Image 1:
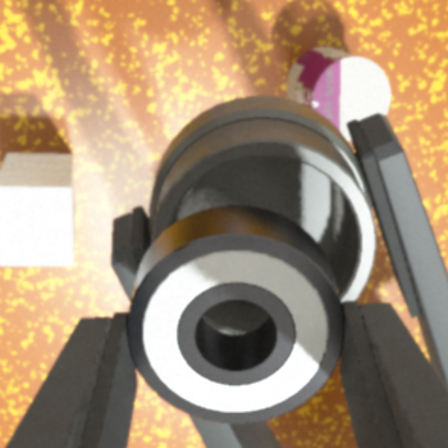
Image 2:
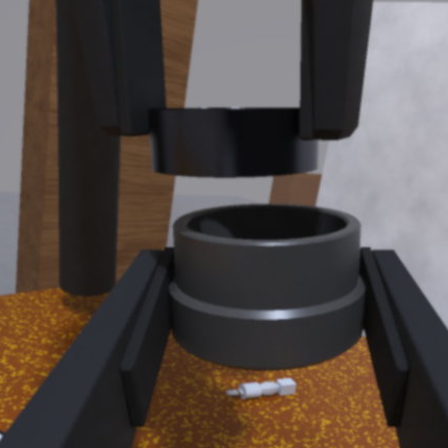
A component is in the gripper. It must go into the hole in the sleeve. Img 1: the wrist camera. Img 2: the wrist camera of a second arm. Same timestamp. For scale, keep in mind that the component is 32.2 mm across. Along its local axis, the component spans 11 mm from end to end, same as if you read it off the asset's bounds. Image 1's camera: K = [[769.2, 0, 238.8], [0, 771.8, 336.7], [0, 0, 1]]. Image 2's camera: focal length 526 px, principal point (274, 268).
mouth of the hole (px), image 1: (263, 251)
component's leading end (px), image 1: (235, 301)
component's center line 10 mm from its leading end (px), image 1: (236, 332)
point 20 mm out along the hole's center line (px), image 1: (270, 307)
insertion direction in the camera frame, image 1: [-0.02, -0.50, 0.86]
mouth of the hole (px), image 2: (267, 219)
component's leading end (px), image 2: (236, 167)
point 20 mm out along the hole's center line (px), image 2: (266, 118)
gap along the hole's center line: 11 mm
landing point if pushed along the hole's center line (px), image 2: (237, 221)
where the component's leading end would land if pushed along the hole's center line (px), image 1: (234, 271)

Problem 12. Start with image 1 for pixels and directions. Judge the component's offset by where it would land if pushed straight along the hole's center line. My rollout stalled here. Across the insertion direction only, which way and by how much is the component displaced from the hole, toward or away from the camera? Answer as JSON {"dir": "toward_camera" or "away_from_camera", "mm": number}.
{"dir": "away_from_camera", "mm": 3}

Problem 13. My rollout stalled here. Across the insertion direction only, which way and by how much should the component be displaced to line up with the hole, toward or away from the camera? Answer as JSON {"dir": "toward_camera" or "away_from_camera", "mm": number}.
{"dir": "toward_camera", "mm": 3}

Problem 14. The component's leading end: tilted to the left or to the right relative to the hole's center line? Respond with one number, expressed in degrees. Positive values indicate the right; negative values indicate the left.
0

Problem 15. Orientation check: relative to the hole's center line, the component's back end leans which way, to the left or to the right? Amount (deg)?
0°
